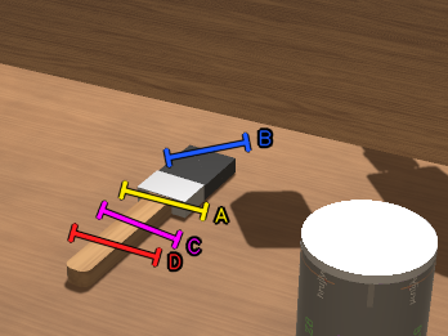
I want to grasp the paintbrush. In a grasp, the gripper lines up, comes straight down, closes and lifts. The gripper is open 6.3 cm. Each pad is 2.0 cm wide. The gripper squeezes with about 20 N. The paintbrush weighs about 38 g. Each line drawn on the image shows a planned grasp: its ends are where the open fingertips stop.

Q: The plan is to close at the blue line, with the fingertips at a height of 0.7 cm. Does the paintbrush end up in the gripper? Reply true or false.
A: false
